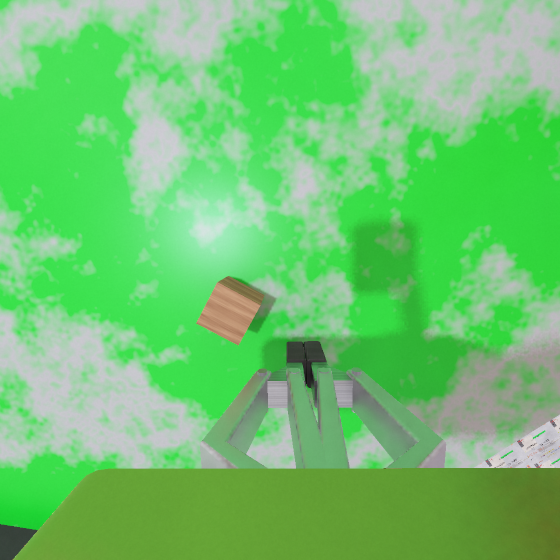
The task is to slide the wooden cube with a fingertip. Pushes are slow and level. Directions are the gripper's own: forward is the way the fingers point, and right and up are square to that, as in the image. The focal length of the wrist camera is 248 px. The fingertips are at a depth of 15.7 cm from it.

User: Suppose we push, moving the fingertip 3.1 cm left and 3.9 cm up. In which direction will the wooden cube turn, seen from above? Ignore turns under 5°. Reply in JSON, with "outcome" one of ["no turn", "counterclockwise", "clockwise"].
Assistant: {"outcome": "counterclockwise"}
